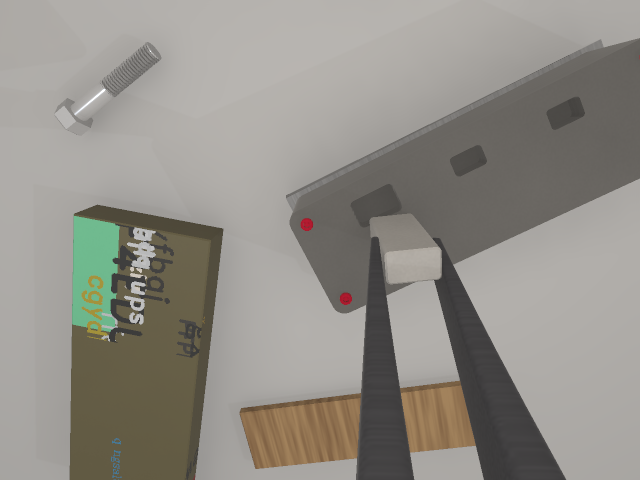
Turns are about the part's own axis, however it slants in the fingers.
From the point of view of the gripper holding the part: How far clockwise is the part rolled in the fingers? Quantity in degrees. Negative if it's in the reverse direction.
-7

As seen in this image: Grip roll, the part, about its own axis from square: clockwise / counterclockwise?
Counterclockwise
